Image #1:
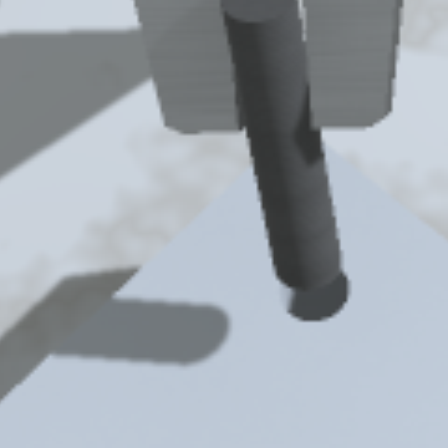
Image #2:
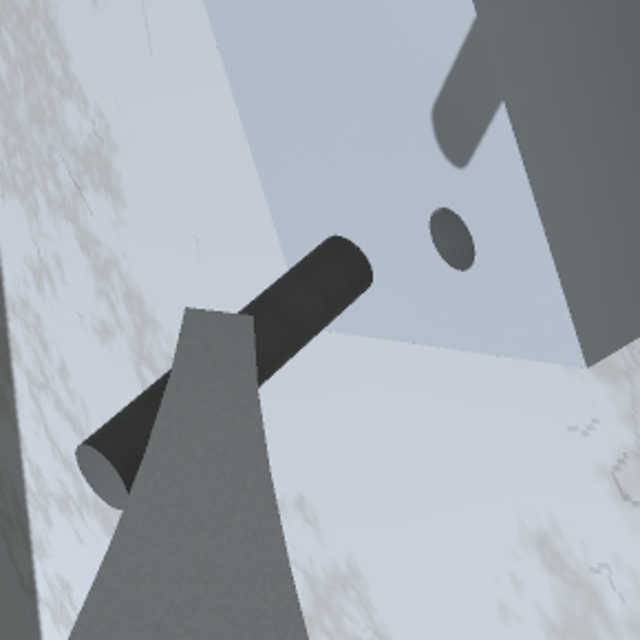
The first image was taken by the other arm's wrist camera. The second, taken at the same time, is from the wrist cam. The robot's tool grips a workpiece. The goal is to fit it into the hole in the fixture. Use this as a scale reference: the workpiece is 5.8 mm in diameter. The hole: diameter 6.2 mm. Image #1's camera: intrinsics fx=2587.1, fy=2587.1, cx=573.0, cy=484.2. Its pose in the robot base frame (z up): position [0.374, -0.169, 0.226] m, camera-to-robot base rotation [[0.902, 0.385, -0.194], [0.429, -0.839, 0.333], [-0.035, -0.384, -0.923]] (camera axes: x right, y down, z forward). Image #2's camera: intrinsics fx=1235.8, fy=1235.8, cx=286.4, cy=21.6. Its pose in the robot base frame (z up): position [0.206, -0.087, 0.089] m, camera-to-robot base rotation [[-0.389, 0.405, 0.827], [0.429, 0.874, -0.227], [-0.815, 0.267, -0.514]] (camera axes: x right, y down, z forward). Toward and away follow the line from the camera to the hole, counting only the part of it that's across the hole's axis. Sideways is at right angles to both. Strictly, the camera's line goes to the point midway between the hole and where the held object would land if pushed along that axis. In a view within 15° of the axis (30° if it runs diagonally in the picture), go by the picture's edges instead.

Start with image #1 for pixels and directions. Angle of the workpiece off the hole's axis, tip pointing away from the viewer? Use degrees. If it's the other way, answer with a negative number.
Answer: -14
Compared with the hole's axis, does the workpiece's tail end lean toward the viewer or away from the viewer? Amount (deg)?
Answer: 14° away
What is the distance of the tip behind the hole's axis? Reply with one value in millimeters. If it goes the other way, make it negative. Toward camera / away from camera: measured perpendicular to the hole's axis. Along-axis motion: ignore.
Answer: -2.8
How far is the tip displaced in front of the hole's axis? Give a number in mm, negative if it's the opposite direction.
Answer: 2.8
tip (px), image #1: (308,264)
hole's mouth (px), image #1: (314,289)
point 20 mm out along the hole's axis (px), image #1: (282,177)
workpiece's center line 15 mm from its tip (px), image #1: (284,137)
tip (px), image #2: (347,263)
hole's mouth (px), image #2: (451,239)
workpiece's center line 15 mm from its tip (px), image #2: (235,360)
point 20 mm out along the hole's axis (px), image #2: (274,323)
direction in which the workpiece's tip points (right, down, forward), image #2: [0.65, -0.41, 0.65]
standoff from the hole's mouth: 10.0 mm
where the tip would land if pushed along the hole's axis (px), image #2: (431,224)
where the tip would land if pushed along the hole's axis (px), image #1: (322,317)
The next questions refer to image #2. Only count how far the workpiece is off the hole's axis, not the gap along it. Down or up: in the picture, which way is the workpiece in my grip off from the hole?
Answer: up
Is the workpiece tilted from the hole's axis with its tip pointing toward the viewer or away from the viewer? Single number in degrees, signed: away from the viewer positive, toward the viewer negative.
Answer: 7
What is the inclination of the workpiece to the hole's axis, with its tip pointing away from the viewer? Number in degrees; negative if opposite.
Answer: 7
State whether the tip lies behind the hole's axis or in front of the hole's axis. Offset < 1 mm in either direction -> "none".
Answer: behind
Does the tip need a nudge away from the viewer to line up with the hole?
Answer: no
